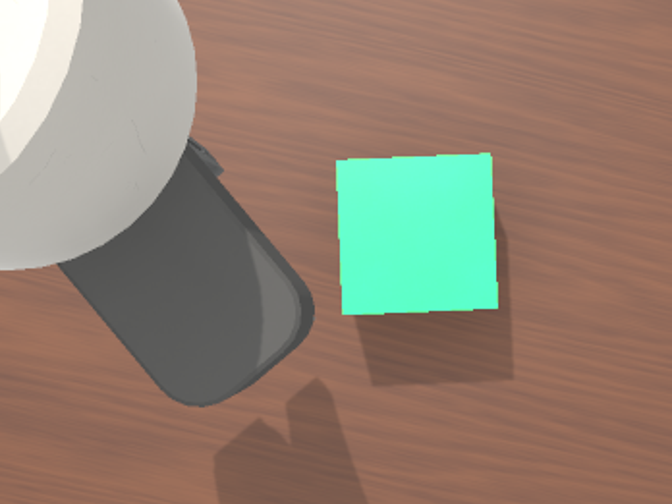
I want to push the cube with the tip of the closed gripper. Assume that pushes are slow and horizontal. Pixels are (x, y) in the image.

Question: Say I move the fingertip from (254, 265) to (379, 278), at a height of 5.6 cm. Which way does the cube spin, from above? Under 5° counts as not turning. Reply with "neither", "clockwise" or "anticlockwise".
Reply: anticlockwise
